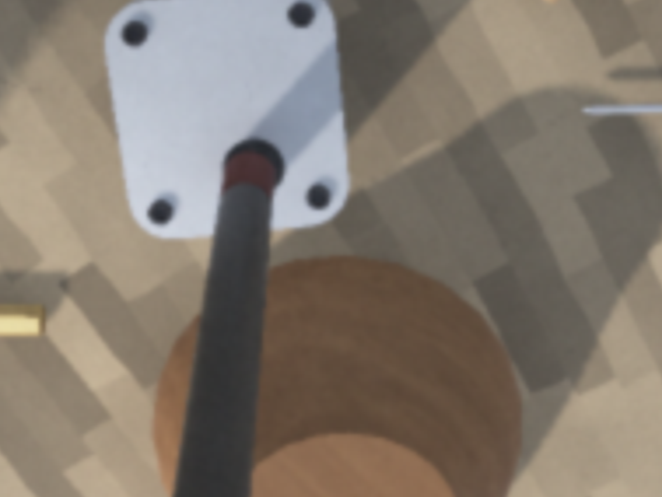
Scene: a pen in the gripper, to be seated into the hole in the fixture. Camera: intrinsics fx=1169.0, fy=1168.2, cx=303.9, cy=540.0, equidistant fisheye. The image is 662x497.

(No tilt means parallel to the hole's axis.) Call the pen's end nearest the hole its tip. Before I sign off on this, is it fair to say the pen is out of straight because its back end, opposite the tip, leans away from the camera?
Yes

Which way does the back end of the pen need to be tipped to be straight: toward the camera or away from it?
The back end needs to be tipped toward the camera.

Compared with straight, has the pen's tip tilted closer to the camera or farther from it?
Closer to the camera.
